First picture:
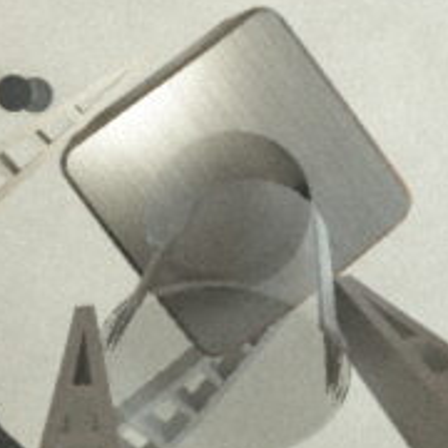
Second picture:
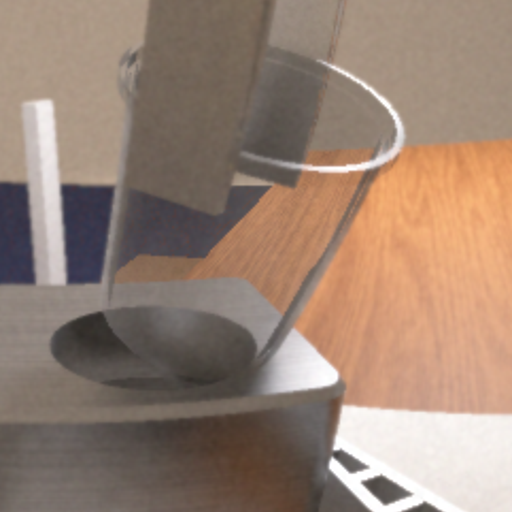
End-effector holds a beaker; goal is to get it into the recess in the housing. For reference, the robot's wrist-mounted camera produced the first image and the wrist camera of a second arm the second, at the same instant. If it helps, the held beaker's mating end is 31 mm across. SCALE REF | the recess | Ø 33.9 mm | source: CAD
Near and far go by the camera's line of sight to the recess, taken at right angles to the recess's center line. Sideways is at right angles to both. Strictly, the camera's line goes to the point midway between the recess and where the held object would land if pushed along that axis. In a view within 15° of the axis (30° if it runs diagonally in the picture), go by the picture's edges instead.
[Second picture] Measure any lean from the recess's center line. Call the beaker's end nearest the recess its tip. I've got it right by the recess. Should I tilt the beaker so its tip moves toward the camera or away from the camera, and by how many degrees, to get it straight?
Tip toward the camera, 22°
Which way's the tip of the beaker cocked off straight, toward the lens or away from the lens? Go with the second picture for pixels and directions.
Away
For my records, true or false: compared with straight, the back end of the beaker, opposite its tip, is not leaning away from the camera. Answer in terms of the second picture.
True
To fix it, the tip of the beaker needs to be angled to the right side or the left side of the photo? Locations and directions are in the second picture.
It needs to be angled to the right side.
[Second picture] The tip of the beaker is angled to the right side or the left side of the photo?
It is angled to the left side.
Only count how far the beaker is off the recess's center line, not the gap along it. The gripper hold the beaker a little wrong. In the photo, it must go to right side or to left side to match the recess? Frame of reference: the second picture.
Left side
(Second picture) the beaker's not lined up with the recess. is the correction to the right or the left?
to the left
